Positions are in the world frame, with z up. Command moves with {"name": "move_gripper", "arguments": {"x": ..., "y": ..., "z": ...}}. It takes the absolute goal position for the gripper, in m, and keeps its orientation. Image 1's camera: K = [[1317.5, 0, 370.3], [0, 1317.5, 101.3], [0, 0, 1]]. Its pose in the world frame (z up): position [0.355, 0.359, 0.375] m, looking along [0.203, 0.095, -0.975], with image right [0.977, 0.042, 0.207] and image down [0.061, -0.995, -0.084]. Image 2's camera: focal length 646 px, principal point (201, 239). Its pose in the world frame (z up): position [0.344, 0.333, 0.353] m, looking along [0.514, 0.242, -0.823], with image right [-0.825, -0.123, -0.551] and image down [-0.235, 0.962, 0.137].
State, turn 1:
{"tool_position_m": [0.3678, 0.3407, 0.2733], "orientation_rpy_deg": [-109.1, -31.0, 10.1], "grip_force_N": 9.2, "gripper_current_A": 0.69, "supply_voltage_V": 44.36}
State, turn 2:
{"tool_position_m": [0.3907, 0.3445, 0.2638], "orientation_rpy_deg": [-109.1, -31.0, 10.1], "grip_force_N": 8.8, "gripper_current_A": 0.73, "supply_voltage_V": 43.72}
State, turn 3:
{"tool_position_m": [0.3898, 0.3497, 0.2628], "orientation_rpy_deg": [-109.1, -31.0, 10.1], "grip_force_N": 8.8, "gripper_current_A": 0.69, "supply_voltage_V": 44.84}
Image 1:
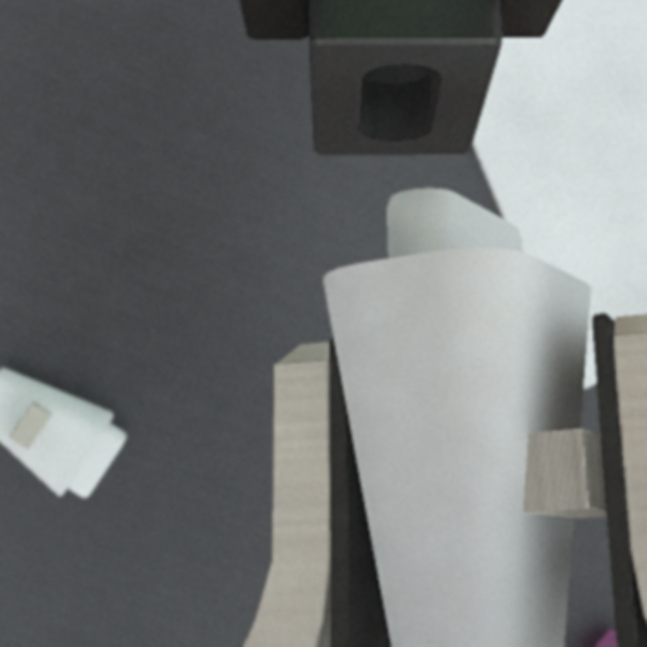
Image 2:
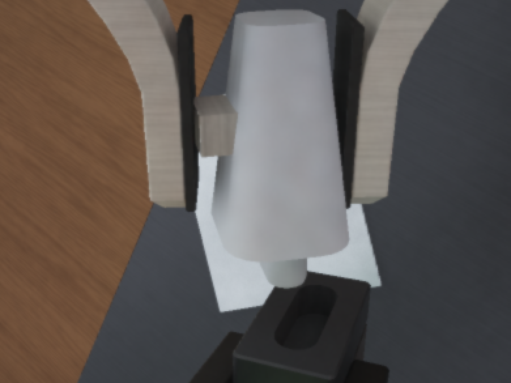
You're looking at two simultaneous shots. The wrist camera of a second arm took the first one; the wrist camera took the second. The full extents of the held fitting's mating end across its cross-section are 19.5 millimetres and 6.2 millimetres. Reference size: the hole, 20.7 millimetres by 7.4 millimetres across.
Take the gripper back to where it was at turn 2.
{"name": "move_gripper", "arguments": {"x": 0.3907, "y": 0.3445, "z": 0.2638}}
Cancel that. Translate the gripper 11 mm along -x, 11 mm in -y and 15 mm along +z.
{"name": "move_gripper", "arguments": {"x": 0.3788, "y": 0.3387, "z": 0.2778}}
